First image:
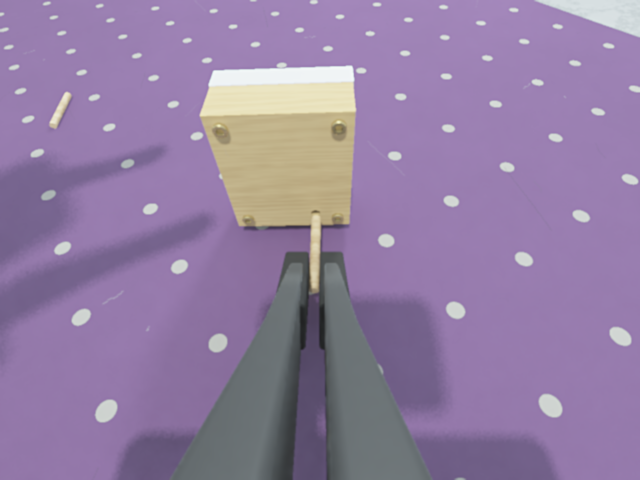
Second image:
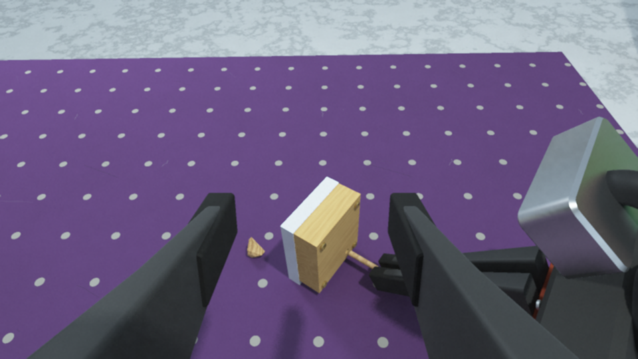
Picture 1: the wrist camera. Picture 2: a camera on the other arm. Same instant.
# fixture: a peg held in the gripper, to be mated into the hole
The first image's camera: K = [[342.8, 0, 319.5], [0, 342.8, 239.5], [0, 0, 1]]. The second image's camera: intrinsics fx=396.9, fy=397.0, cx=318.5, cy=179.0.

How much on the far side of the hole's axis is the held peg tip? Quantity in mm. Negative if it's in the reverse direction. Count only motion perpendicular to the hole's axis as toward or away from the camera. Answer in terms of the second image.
0.5
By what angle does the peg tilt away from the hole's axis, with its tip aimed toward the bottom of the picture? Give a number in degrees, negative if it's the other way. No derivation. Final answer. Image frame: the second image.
-1
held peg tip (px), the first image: (316, 218)
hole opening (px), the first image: (315, 213)
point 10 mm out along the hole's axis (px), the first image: (315, 230)
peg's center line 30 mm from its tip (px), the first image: (314, 276)
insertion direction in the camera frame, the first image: [0.00, -0.81, 0.59]
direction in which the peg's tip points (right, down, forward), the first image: [0.02, -0.80, 0.60]
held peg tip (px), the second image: (350, 253)
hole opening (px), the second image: (346, 251)
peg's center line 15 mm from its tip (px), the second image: (367, 262)
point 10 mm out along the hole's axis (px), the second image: (358, 257)
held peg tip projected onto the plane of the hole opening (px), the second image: (347, 251)
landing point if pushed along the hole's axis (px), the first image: (316, 213)
